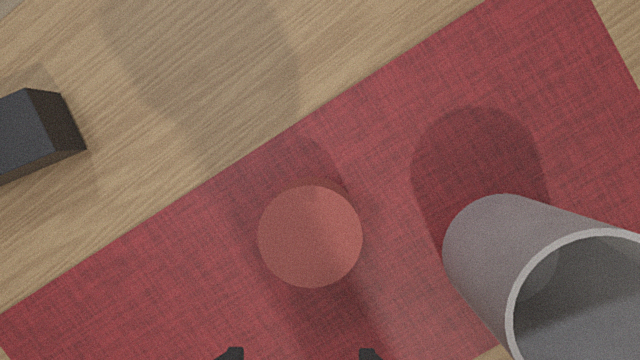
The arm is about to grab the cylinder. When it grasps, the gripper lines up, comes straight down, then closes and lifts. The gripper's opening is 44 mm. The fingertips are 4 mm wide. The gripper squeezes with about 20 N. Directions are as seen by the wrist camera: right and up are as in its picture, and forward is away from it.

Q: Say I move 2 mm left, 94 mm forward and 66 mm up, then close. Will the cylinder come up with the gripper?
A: No.

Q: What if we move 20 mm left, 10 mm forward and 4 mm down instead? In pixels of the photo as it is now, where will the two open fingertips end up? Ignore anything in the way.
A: [200, 352] and [306, 353]
